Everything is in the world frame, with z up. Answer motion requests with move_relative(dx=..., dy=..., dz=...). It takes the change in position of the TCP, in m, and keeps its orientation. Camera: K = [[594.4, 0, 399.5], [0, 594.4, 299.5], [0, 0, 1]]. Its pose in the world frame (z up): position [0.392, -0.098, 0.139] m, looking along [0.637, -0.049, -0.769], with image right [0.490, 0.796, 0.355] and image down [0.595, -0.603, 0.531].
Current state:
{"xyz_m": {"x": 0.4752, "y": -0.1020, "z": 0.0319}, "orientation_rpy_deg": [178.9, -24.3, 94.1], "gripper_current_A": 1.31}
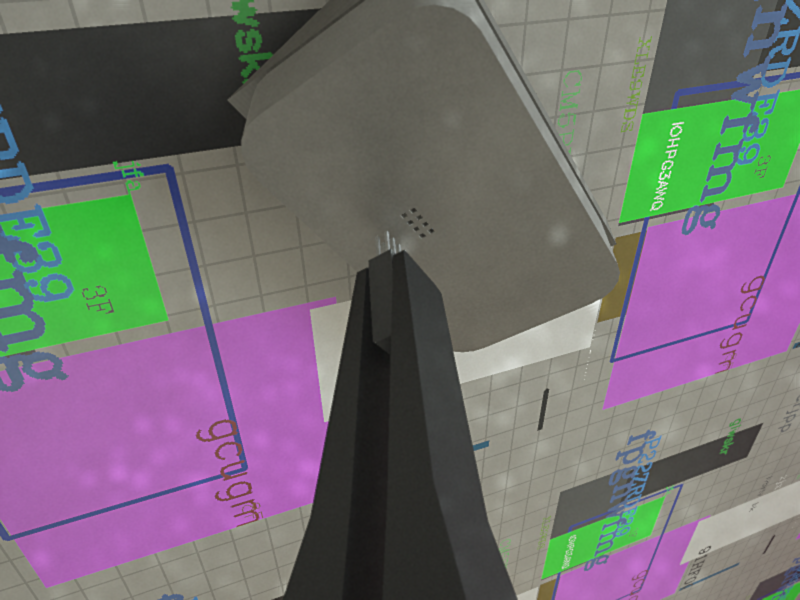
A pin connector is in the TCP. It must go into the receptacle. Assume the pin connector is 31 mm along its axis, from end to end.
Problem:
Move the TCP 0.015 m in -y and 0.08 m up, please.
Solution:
move_relative(dx=0.0000, dy=-0.0150, dz=0.0800)
